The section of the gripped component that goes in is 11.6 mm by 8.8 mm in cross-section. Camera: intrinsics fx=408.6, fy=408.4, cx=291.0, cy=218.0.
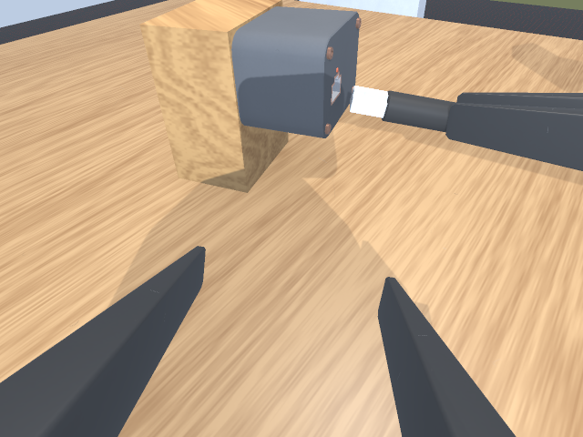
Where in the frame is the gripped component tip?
[351, 99]
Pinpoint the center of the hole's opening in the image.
[336, 89]
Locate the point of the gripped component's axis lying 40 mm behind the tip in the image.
[440, 115]
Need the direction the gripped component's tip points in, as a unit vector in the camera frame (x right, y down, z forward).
[-0.98, -0.18, 0.01]
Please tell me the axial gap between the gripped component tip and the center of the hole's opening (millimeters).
7.1 mm
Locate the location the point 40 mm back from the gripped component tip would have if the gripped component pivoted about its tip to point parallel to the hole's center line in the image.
[445, 111]
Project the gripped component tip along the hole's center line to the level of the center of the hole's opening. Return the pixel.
[335, 97]
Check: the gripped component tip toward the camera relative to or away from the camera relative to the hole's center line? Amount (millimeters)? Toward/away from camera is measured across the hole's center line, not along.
away, 1.5 mm
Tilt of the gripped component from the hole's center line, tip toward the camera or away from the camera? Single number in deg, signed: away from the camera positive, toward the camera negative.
-17
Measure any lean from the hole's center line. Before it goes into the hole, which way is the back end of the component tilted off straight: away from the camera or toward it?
The back end is tilted 17° away from the camera.
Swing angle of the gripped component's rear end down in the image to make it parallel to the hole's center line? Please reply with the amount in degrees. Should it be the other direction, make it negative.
-3
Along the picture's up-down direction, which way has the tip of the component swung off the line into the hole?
Upward
